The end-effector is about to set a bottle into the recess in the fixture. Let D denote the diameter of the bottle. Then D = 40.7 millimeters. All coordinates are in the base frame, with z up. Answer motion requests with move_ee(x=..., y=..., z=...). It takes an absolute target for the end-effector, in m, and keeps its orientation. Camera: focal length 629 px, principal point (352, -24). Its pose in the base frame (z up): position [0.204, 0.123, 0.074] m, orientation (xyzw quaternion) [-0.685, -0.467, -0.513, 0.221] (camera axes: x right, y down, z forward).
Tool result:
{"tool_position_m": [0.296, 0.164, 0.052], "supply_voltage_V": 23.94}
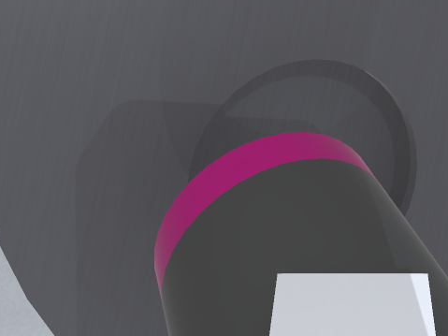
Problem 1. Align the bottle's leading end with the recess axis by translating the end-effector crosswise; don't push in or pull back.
move_ee(x=0.297, y=0.173, z=0.061)
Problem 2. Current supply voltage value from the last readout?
23.94 V
